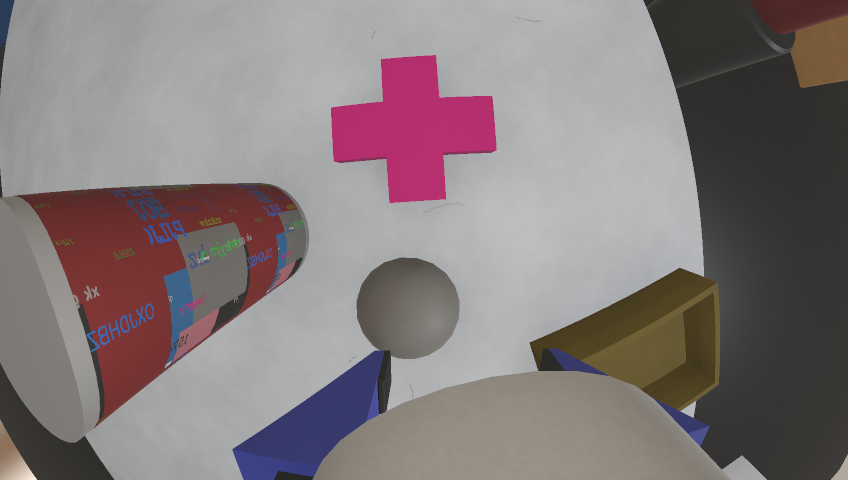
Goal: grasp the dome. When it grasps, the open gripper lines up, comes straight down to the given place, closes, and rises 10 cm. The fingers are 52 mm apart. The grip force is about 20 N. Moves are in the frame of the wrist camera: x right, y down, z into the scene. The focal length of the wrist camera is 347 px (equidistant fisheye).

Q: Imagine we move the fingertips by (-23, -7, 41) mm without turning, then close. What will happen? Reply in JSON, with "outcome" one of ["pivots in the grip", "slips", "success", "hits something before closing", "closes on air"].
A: {"outcome": "slips"}

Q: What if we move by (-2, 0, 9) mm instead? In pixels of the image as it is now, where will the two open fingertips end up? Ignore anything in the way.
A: (387, 358) and (527, 357)

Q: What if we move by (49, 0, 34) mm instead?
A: (509, 337) and (610, 331)

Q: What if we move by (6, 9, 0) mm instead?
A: (410, 389) and (554, 384)

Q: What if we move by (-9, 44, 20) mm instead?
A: (378, 440) and (497, 440)

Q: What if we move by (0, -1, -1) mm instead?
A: (390, 365) and (540, 362)

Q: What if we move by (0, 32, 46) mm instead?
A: (401, 392) and (505, 391)

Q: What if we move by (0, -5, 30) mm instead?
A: (397, 331) and (519, 330)
